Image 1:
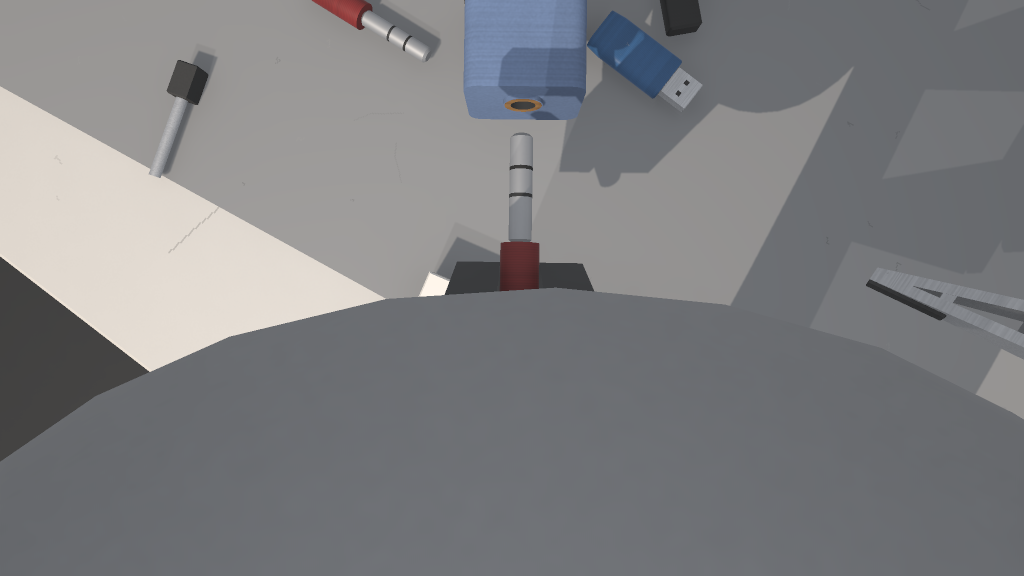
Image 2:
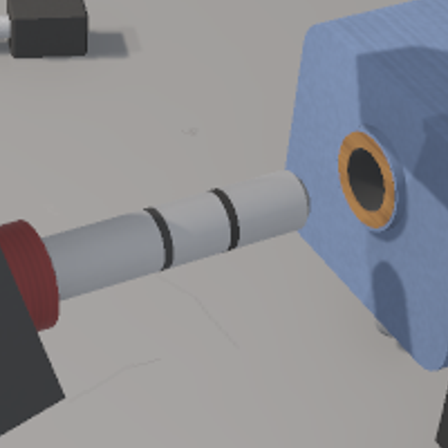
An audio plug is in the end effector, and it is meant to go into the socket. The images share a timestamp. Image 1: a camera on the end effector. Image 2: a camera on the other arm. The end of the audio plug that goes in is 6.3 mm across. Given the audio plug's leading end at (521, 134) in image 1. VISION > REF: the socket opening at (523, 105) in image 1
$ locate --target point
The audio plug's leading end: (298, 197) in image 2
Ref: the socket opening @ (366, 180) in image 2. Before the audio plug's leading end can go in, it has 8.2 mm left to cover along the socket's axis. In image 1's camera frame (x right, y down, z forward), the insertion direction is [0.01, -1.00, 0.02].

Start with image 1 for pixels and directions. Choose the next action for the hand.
It's lined up and straight, so slide it straight in.
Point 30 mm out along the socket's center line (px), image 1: (521, 213)
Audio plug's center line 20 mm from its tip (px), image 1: (520, 207)
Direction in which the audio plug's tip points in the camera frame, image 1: [0.02, -1.00, 0.02]
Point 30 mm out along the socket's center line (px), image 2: (111, 253)
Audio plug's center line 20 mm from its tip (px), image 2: (126, 247)
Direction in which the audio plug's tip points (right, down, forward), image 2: [0.87, -0.28, 0.41]
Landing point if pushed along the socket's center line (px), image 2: (364, 178)
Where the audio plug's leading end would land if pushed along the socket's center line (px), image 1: (522, 105)
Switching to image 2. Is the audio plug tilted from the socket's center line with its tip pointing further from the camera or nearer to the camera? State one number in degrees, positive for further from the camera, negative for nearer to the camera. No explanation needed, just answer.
0
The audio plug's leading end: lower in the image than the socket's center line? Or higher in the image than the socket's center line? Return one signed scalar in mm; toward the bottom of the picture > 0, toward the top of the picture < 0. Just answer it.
0
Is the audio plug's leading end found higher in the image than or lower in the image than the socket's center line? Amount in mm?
0 mm
